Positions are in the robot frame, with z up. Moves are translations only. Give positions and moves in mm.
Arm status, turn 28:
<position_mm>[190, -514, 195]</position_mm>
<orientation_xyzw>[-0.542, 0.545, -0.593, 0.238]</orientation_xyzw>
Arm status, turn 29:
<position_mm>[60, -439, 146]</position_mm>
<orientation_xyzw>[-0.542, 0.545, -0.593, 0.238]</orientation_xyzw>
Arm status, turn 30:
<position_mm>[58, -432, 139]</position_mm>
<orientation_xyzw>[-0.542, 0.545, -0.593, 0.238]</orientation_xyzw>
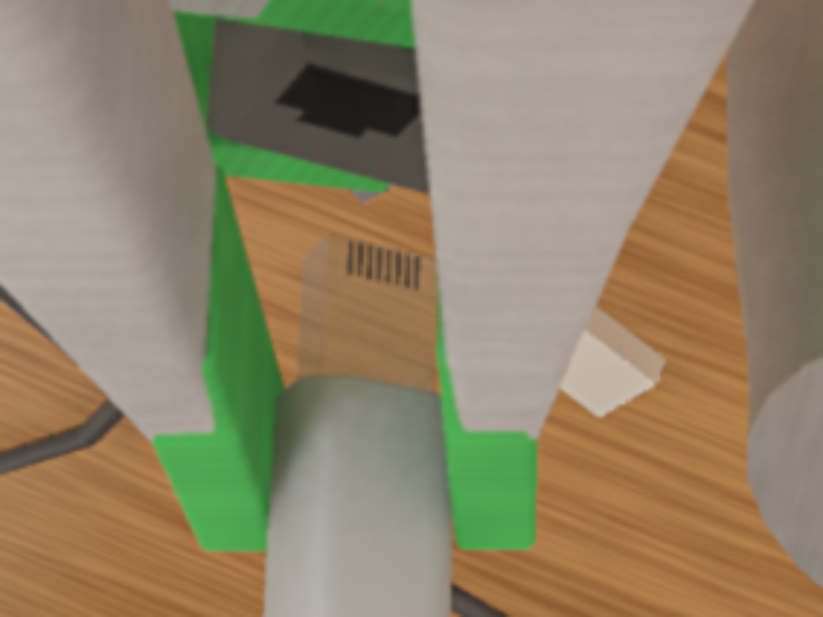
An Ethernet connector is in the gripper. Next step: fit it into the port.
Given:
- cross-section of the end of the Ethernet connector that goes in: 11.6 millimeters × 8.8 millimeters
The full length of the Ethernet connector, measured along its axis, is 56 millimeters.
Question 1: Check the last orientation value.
[-0.542, 0.545, -0.593, 0.238]

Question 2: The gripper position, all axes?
[58, -432, 139]
